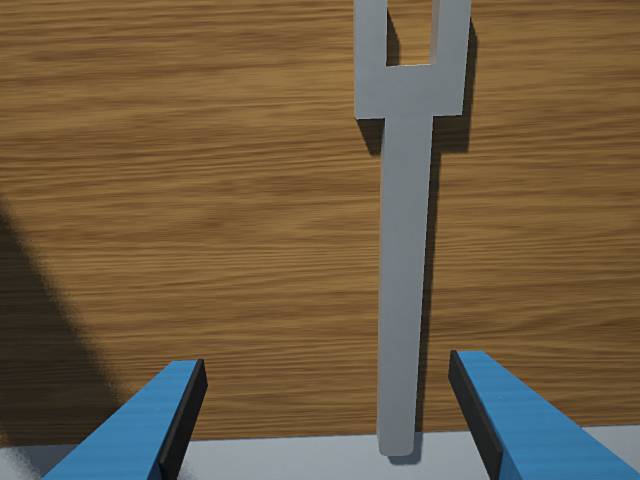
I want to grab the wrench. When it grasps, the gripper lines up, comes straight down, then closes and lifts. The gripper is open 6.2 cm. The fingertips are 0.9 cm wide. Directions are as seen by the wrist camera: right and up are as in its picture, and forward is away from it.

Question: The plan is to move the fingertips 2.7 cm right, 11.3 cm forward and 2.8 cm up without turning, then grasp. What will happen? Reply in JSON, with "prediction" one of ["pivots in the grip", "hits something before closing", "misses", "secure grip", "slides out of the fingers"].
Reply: {"prediction": "secure grip"}

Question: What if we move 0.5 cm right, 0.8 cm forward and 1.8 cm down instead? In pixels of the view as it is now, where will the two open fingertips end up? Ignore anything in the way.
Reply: (231, 429) and (457, 422)

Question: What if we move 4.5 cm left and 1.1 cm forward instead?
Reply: (57, 359) and (277, 352)

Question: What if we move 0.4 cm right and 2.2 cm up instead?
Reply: (219, 287) and (462, 278)

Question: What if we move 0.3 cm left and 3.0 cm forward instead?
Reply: (221, 343) and (412, 337)

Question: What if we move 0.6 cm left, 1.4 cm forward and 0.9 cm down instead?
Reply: (196, 388) and (412, 381)

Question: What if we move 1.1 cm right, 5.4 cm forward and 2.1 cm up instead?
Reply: (271, 272) and (434, 267)

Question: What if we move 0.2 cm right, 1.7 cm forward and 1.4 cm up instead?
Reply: (228, 307) and (438, 300)

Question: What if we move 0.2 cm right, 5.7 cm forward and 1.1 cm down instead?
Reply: (248, 355) and (409, 350)
